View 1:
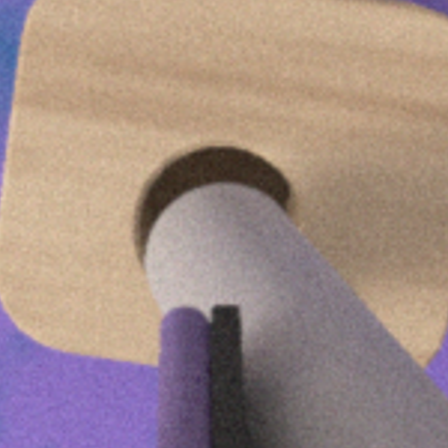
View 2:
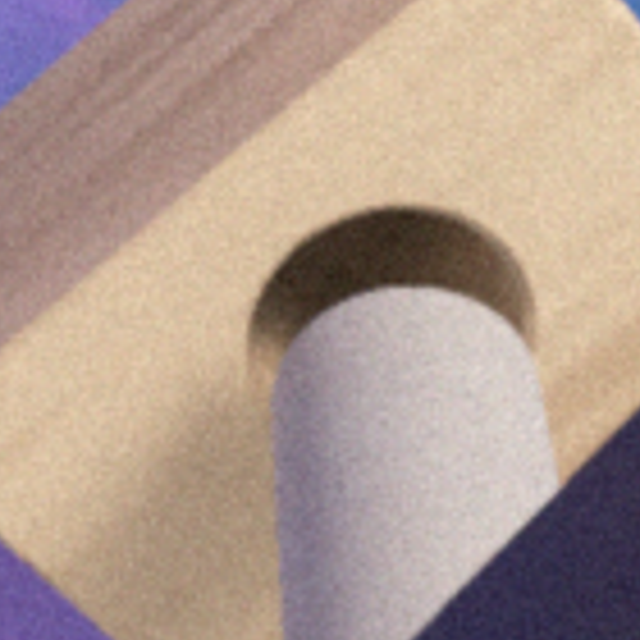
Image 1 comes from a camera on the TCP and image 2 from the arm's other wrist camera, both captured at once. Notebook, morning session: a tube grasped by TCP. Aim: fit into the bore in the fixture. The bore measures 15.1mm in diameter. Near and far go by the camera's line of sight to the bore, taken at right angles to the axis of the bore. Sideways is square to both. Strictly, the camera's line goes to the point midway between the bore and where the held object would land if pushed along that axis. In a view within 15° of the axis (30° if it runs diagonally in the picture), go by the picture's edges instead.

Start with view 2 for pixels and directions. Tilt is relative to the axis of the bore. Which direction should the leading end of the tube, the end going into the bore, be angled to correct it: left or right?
left

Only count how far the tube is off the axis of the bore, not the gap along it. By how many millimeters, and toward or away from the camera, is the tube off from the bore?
1.3 mm toward the camera.

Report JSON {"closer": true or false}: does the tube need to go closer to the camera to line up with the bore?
{"closer": false}
